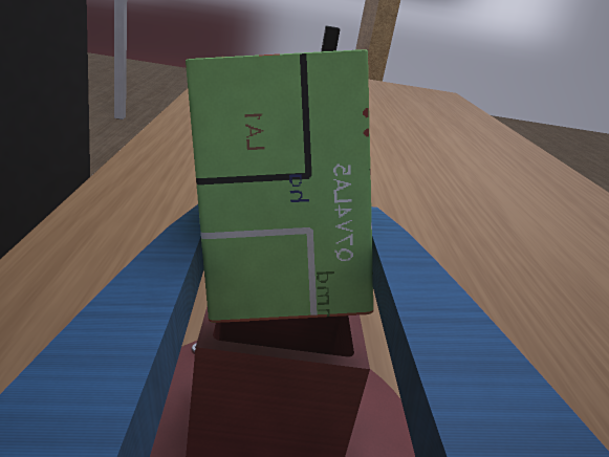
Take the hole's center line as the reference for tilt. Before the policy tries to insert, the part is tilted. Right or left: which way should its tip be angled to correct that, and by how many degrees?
Left, 13 degrees
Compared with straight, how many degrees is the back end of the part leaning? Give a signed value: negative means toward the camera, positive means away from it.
+13°
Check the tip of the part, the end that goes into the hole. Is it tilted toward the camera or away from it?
Toward the camera
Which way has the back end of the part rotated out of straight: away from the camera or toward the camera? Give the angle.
Away from the camera, 13°
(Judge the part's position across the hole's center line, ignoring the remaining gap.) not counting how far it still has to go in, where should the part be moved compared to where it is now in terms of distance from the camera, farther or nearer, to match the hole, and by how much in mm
farther, 18.0 mm
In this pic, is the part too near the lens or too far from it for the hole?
Too near
